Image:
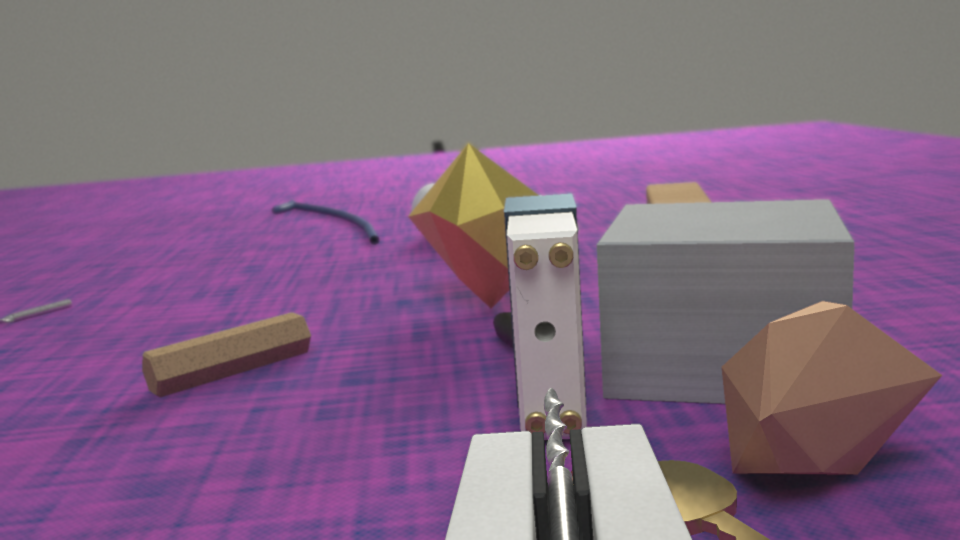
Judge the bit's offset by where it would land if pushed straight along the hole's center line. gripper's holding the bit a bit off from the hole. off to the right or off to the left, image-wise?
to the right
